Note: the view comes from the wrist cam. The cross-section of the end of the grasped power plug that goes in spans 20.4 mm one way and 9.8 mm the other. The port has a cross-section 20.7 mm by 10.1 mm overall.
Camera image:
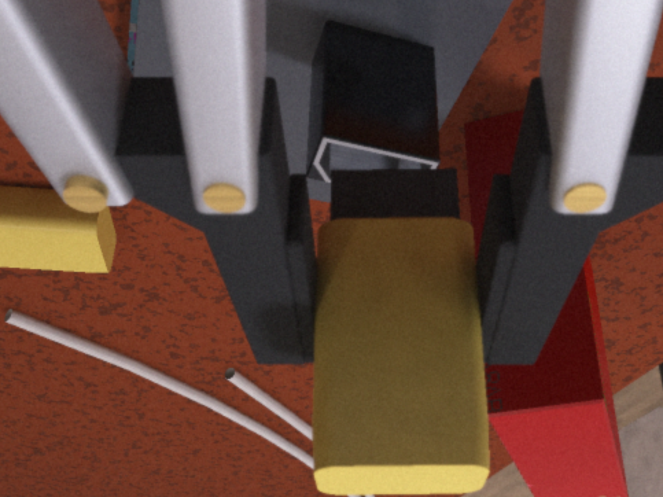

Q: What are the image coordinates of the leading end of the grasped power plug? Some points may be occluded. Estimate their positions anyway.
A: [393, 186]
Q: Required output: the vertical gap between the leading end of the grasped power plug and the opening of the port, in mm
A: 14.9
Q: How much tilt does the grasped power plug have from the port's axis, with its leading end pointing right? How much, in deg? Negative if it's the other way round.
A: -1
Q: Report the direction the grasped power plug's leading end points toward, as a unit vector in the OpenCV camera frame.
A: [-0.01, -0.89, 0.45]
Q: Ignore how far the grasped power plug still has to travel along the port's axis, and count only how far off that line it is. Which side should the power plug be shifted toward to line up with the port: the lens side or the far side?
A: the far side
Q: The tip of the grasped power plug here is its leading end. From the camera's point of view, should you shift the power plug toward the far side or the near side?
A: The far side
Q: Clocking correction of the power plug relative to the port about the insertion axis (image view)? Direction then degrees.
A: CW 18 deg
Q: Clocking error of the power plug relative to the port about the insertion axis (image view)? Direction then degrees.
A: CCW 18 deg
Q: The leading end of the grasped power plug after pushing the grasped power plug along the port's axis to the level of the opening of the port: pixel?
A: [392, 119]
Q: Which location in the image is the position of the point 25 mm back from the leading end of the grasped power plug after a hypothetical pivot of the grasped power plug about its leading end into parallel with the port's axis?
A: [395, 315]
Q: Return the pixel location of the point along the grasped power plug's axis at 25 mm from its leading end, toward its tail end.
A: [396, 319]
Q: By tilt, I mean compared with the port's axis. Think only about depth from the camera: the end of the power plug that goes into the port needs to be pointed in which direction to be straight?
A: Away from the camera
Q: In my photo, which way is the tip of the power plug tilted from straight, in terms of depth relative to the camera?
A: Toward the camera
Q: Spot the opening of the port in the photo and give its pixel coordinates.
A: [372, 170]
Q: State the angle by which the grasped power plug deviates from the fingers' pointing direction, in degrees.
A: 93
